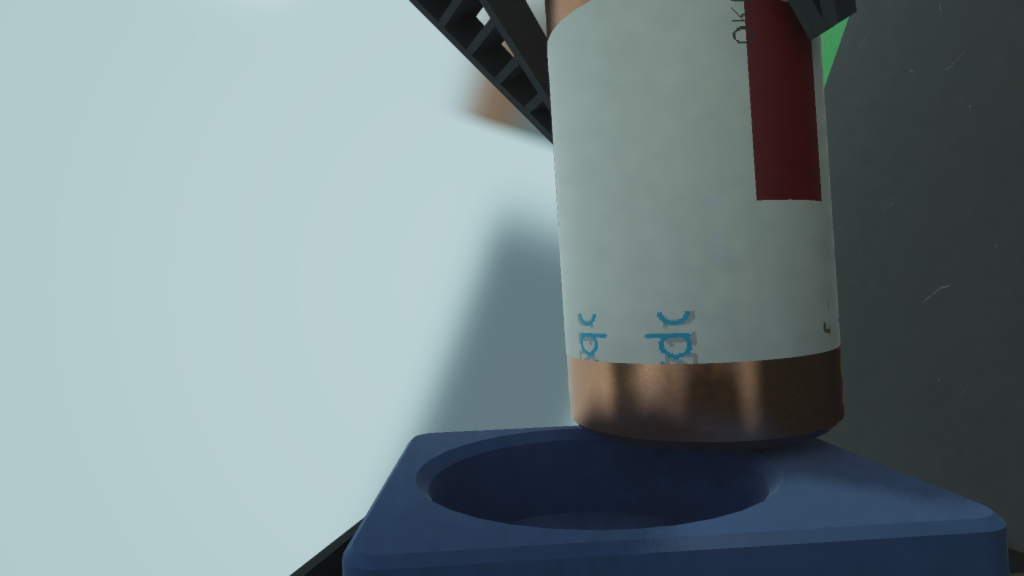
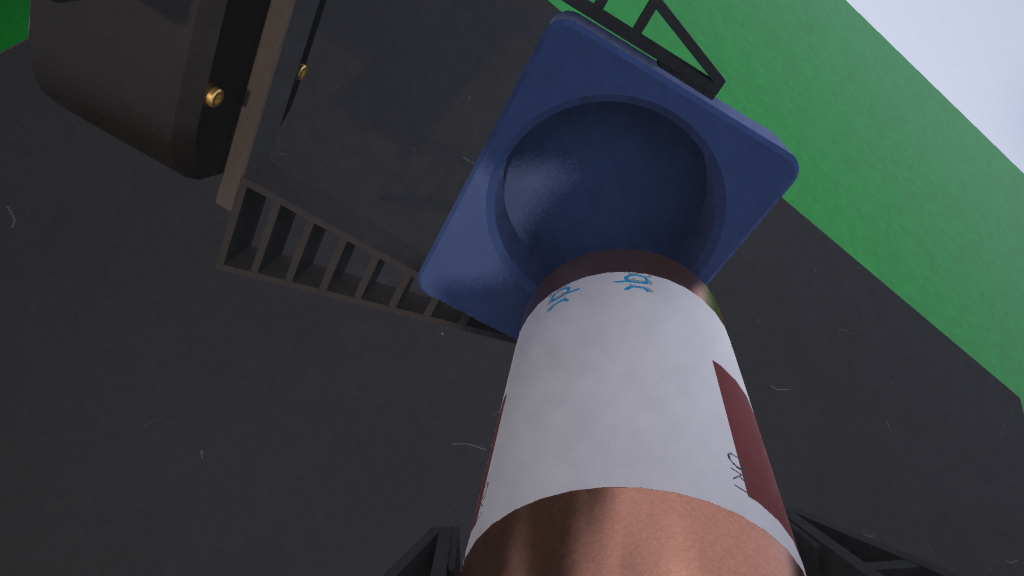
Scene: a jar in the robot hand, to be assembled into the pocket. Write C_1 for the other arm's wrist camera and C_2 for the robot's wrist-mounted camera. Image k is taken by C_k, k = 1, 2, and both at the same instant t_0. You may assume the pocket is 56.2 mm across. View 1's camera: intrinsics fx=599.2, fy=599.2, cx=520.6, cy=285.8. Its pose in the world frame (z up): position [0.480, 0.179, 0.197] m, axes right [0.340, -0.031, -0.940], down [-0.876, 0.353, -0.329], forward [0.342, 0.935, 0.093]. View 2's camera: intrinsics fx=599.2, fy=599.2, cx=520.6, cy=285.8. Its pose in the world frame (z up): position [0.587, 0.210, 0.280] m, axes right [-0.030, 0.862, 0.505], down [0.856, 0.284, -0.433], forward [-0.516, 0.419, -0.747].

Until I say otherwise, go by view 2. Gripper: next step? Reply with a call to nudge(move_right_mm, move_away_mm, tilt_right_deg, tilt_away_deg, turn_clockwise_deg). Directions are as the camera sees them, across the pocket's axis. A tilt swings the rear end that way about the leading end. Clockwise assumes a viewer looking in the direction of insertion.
nudge(-3.8, -34.9, 0, 2, 0)
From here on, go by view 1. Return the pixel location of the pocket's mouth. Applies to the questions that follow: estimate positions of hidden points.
(592, 464)
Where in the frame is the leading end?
(699, 418)
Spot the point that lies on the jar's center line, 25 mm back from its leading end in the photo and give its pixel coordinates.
(692, 300)
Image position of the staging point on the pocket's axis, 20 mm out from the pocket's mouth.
(587, 348)
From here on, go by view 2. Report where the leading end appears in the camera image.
(620, 335)
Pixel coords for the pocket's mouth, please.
(602, 216)
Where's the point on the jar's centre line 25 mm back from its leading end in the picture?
(621, 391)
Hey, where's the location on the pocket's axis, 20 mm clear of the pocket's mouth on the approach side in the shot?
(602, 251)
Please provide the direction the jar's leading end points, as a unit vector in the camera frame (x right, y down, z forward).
[0.13, -0.47, 0.87]
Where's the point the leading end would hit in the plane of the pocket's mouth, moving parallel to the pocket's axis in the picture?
(619, 330)
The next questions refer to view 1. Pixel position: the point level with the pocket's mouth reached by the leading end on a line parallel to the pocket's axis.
(700, 429)
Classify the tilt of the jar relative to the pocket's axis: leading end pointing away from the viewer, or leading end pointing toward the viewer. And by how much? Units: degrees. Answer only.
2° away
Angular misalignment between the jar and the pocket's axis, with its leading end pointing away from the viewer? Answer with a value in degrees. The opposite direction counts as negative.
2
